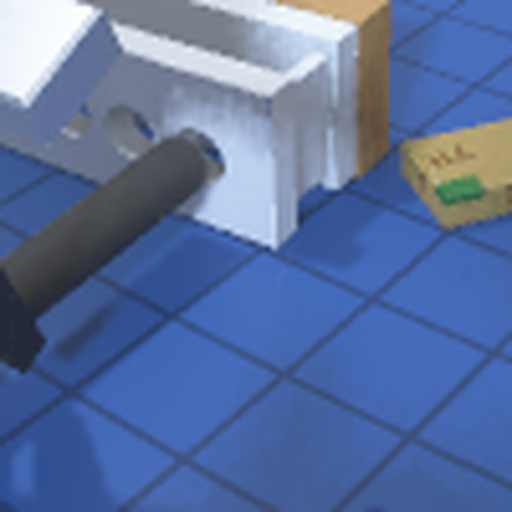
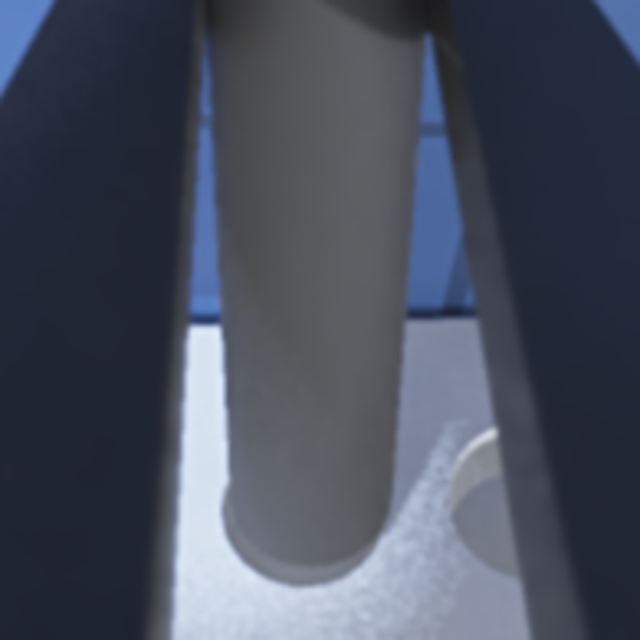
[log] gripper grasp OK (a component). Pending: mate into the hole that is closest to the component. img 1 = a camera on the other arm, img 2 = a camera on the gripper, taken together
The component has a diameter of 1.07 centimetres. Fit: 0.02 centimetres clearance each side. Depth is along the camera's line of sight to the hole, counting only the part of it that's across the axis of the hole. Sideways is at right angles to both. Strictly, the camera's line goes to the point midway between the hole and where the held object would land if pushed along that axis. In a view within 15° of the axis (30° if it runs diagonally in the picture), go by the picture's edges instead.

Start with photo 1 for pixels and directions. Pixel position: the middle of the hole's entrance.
(198, 157)
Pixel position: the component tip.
(183, 163)
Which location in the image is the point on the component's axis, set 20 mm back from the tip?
(108, 220)
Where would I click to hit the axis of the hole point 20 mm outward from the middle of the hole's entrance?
(127, 213)
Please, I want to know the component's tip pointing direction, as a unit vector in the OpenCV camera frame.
[0.52, -0.38, 0.76]
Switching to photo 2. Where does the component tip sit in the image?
(310, 488)
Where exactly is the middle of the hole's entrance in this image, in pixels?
(304, 506)
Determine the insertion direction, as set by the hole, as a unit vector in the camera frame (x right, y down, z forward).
[0.02, 0.70, 0.72]
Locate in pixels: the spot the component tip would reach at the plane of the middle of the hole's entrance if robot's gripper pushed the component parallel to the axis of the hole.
(311, 514)
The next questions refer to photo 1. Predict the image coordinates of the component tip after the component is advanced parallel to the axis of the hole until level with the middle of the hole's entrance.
(195, 153)
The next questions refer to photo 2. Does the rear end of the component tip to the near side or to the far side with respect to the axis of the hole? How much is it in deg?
0 degrees
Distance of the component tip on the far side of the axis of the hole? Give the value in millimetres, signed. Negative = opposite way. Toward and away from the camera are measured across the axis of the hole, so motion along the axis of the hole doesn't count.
-0.5
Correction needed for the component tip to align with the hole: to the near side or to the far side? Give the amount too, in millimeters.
0.5 mm to the far side
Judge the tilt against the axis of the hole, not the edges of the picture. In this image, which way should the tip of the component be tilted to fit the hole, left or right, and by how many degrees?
Right, 2 degrees
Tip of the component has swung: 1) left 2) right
1
